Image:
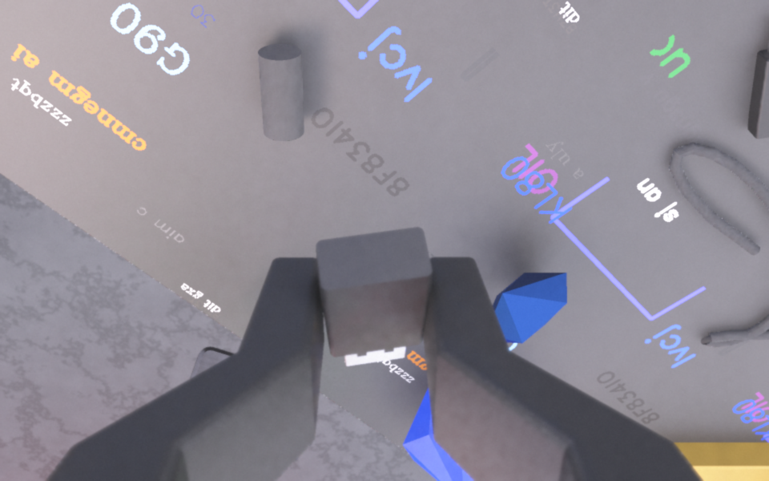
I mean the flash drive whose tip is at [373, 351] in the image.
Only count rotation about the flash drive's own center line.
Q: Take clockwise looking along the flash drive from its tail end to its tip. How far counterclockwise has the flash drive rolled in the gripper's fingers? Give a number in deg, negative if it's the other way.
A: 9

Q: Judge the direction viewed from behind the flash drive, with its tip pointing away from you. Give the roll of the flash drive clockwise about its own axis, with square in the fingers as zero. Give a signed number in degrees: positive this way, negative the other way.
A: -9

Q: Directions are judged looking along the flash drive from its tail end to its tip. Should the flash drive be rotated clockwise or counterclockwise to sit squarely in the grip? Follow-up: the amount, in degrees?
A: Clockwise, 9°

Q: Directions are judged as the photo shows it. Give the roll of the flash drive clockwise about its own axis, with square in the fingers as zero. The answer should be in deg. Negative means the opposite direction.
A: -9
